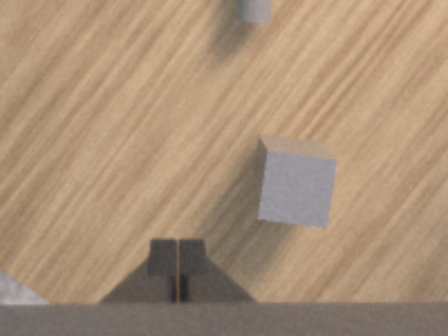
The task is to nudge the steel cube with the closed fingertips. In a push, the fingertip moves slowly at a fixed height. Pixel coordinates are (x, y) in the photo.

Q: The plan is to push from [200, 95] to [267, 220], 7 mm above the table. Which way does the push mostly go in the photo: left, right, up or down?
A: down

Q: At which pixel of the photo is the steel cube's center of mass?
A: [291, 179]

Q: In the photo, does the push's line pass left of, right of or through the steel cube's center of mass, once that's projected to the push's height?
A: Left of it

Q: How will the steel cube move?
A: It slides, and turns counterclockwise by about 30° (seen from above).
